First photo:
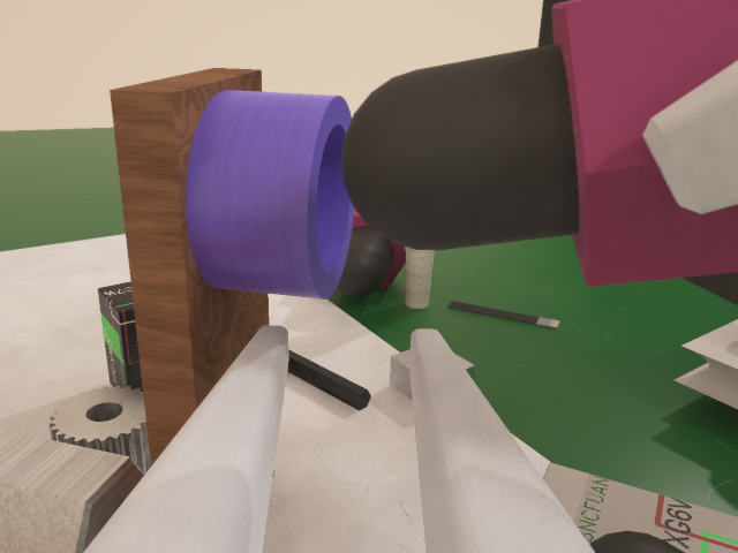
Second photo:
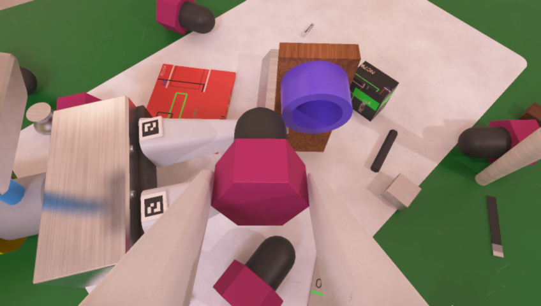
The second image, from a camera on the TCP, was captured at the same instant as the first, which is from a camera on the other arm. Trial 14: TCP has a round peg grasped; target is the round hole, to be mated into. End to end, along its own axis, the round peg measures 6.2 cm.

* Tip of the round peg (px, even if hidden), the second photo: (260, 115)
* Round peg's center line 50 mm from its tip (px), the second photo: (260, 185)
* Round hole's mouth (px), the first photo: (334, 199)
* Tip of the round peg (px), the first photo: (346, 174)
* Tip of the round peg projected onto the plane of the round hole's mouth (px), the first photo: (285, 169)
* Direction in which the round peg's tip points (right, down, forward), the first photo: [-0.96, 0.11, 0.24]
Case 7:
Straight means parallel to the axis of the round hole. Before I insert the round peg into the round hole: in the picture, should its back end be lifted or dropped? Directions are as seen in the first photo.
Dropped
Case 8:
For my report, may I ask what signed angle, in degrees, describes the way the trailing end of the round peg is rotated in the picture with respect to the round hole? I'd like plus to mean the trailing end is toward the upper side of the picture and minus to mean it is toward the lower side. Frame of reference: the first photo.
+12°
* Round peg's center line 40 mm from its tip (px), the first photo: (591, 137)
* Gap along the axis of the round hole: 10.9 mm
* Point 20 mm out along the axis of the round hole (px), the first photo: (421, 206)
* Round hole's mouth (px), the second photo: (316, 115)
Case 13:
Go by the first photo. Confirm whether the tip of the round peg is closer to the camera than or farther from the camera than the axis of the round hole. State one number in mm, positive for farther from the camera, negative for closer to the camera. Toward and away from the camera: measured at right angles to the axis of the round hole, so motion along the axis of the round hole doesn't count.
-39.4
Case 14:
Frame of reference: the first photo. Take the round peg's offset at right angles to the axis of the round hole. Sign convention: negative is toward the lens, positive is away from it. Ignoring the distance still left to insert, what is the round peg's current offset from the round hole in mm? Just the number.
-39.4
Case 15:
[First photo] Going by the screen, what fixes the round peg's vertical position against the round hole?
Bring it lower
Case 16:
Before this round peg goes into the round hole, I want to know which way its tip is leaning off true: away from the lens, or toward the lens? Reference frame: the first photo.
Away from the lens
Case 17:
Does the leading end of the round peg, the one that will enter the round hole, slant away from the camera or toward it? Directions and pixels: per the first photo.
away
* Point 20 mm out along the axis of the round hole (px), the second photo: (318, 142)
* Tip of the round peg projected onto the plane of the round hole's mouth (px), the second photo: (260, 100)
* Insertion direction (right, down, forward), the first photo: [-0.98, -0.10, 0.18]
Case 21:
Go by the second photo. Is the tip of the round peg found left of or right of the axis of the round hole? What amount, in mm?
Left, 34.9 mm
